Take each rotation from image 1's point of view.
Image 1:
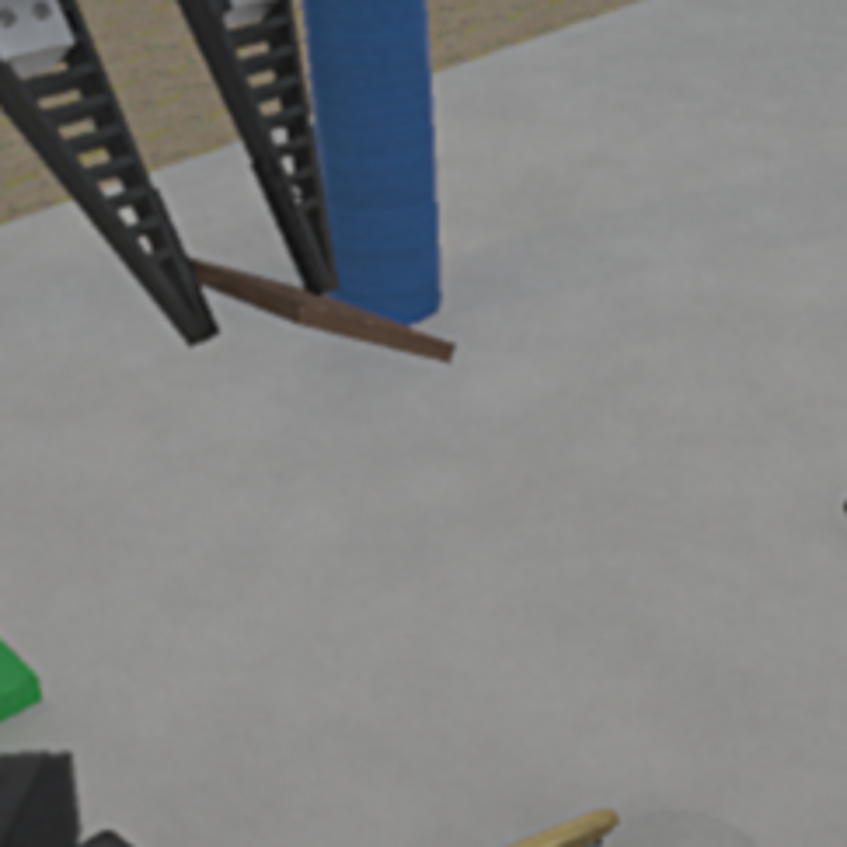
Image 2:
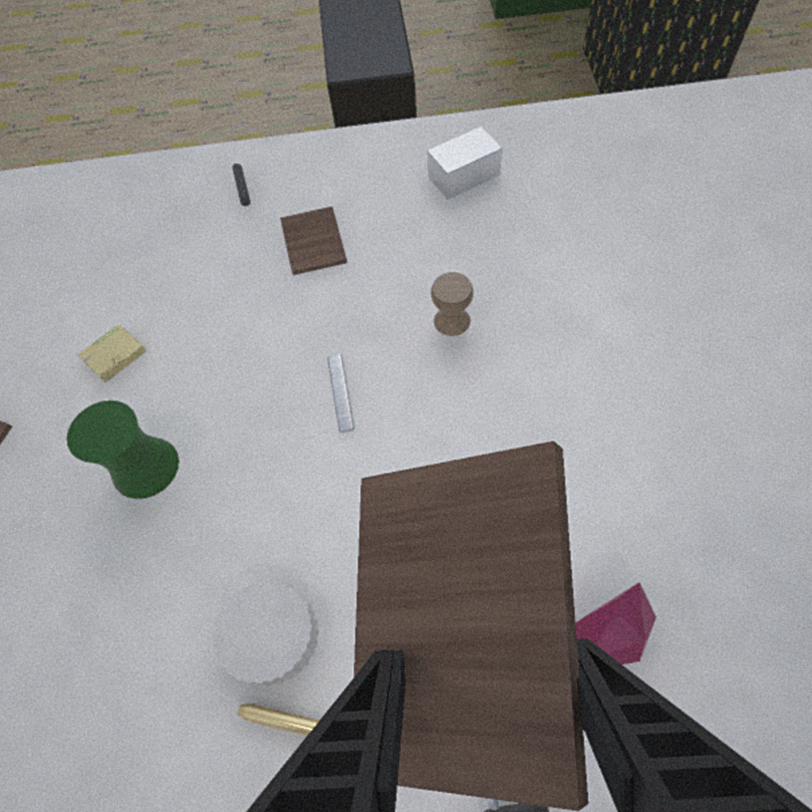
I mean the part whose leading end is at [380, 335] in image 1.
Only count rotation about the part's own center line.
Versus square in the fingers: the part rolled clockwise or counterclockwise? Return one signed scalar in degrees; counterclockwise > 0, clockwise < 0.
-30
